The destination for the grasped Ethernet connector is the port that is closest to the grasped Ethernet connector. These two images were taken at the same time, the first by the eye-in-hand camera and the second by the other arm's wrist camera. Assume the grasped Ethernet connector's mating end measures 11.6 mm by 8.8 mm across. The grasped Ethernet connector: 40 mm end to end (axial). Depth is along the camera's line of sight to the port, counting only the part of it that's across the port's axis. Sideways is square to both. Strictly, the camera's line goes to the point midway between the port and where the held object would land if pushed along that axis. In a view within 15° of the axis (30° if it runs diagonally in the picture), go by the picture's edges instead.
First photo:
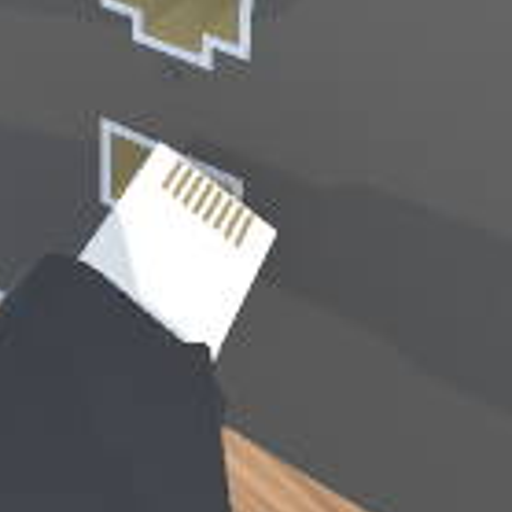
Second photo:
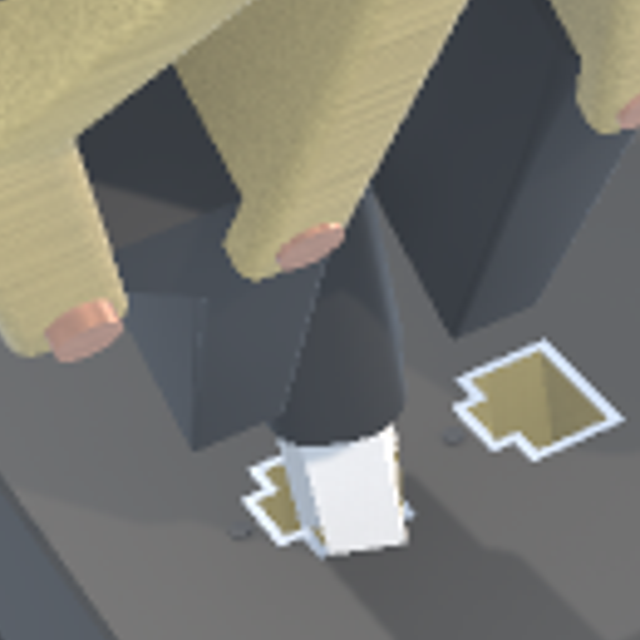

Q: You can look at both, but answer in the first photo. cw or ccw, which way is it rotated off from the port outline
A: cw
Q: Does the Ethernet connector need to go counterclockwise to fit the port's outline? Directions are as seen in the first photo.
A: Yes
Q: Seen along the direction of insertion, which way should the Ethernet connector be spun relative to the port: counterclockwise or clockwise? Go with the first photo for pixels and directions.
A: It should be spun counterclockwise.
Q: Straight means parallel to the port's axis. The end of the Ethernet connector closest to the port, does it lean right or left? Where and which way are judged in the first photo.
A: It leans left.
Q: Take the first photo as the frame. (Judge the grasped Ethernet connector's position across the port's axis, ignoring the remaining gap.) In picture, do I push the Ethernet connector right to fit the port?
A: No
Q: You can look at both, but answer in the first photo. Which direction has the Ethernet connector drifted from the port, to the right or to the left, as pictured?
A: It has drifted to the right.
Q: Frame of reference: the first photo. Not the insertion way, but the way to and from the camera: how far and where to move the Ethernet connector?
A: 3.2 mm farther from the camera
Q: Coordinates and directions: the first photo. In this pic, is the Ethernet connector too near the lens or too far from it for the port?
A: Too near
